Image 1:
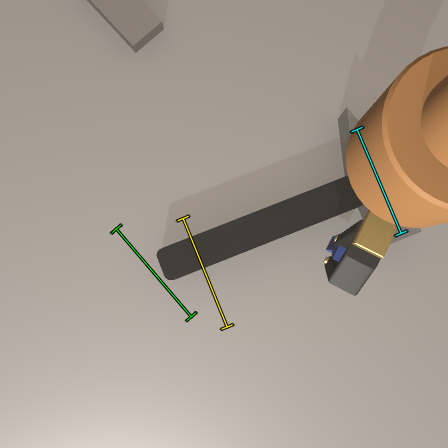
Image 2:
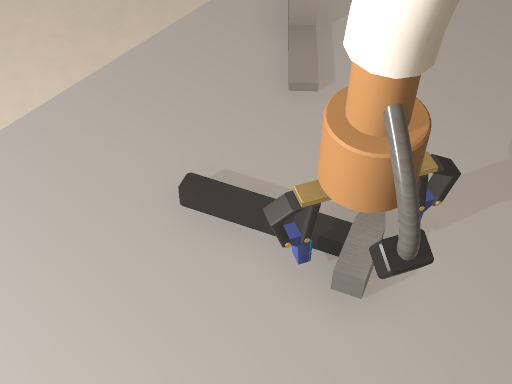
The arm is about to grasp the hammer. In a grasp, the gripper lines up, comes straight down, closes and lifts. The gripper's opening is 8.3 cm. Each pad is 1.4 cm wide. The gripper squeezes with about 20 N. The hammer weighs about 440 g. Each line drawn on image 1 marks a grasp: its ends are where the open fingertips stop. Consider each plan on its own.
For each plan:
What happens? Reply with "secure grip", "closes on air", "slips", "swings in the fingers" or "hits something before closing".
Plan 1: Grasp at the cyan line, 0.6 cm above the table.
hits something before closing
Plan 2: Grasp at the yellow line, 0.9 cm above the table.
swings in the fingers
